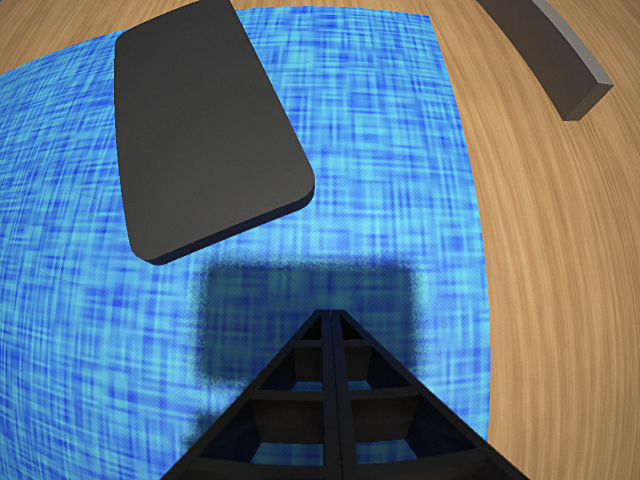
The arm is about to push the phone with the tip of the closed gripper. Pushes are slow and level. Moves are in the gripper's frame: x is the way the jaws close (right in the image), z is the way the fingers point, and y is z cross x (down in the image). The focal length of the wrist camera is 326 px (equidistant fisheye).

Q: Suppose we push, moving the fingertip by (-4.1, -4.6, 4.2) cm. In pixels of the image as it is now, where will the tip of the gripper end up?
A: (214, 141)

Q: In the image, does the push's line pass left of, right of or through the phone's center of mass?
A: Through it

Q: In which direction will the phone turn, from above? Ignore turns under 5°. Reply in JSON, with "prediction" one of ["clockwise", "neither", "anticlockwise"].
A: {"prediction": "neither"}
